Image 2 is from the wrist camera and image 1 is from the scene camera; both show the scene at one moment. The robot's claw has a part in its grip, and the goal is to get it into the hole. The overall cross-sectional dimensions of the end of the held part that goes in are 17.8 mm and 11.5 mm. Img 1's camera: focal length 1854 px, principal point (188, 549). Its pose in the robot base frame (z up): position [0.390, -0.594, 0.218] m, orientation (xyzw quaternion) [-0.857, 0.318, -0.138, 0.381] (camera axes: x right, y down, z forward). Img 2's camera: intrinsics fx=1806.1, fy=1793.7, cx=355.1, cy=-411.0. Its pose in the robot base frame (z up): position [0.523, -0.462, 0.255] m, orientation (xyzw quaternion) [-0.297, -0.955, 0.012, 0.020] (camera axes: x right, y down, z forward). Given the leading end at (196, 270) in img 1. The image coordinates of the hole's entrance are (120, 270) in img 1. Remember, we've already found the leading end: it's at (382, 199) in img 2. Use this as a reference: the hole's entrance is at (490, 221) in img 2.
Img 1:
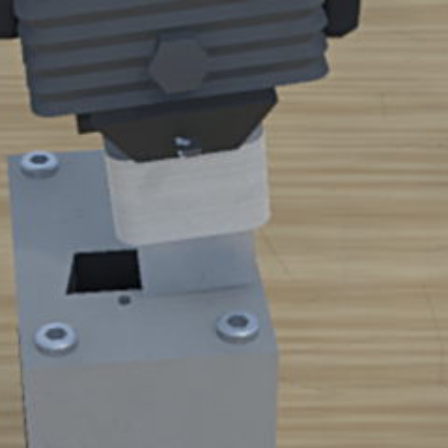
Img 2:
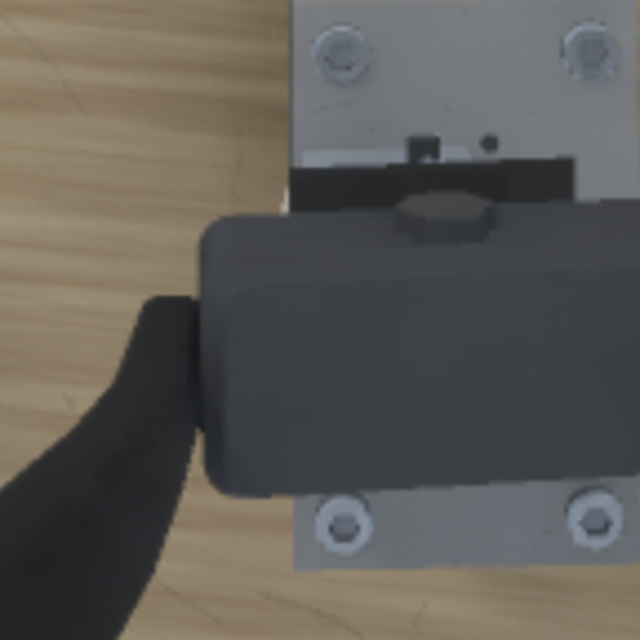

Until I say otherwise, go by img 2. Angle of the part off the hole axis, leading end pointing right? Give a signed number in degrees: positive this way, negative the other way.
-5
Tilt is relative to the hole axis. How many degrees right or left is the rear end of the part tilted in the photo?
5° right.
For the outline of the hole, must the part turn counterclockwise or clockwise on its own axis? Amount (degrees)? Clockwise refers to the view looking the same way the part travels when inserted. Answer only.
0 degrees
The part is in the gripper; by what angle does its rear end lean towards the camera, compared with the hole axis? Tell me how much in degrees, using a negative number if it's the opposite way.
0
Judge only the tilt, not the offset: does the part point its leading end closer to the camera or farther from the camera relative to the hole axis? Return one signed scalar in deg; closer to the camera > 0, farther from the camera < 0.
0
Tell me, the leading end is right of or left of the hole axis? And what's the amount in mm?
10.9 mm left
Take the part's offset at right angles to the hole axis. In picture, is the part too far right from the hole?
No
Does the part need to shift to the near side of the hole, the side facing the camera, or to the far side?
far
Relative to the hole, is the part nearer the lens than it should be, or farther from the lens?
Nearer
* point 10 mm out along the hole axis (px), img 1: (118, 215)
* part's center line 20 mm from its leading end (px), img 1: (185, 160)
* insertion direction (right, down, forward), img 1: [0.01, 0.74, 0.67]
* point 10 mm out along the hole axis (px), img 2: (500, 251)
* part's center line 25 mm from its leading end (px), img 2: (417, 271)
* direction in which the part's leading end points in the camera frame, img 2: [-0.12, 0.06, 0.99]
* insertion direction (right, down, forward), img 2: [-0.03, 0.03, 1.00]
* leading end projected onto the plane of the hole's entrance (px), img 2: (382, 197)
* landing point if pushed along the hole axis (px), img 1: (196, 275)
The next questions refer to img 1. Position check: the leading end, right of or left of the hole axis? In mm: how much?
12.1 mm right
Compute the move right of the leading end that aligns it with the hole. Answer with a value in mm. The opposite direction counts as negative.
-12.1
